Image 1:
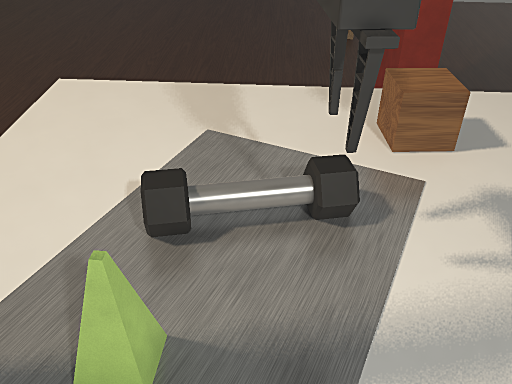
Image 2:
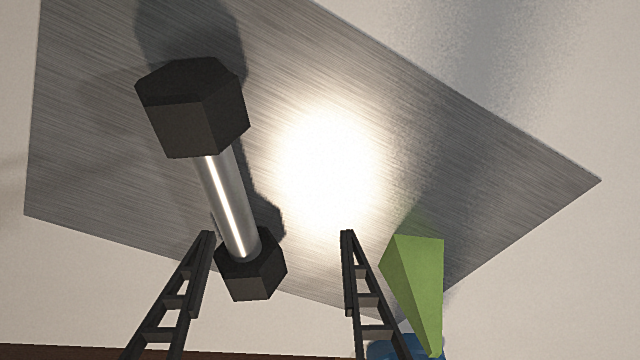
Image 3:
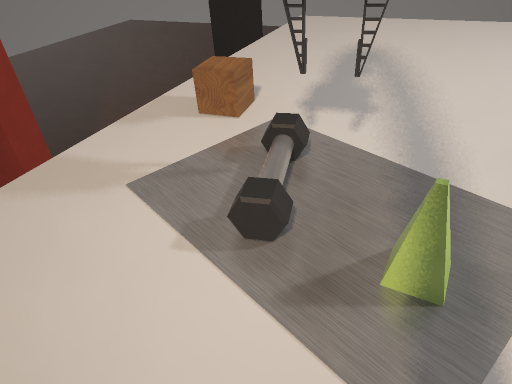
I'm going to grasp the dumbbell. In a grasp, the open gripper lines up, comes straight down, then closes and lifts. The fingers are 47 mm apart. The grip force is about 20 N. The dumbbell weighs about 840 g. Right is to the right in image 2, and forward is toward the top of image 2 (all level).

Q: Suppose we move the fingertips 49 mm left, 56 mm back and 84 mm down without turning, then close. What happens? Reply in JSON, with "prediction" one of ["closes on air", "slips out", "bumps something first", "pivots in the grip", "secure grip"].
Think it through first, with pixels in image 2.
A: Open fingertips: [181, 193] and [253, 193]
Their height above the table: 17 mm
Way in: clear.
The fingers overlap it by 18 mm from their tips.
Width at the pads: 24 mm
Once gripped, the pads press on it about 5° from head-on.
Weight: about 840 g
Center of mass: [228, 199], 1 mm horizontally from the middle of where it's gripped
The pads can hold that.
Answer: {"prediction": "secure grip"}

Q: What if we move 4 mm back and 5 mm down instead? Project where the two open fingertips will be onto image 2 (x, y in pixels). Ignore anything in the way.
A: [220, 232] and [338, 231]

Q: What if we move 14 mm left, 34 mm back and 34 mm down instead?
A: [213, 227] and [306, 227]

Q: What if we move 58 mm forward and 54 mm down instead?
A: [215, 30] and [336, 30]

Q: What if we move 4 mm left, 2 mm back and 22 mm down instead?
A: [216, 198] and [326, 197]
